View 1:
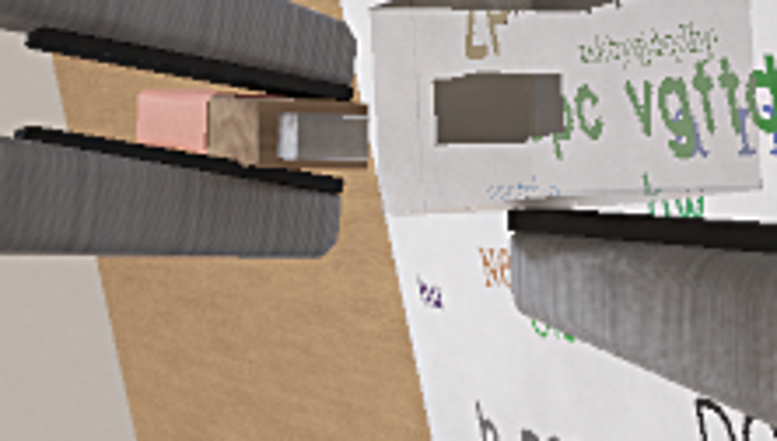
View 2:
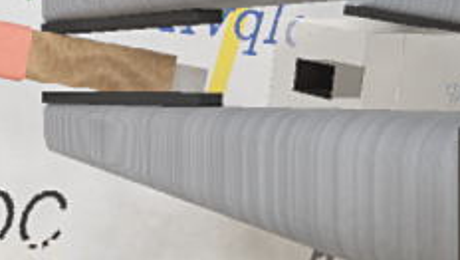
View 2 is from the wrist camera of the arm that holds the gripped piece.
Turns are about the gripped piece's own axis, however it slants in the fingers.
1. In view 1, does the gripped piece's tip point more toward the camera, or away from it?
toward

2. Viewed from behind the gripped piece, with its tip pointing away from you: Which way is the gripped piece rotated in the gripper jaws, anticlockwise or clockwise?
clockwise

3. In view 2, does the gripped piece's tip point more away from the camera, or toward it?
away

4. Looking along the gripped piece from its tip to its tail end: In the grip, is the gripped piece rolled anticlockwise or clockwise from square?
anticlockwise
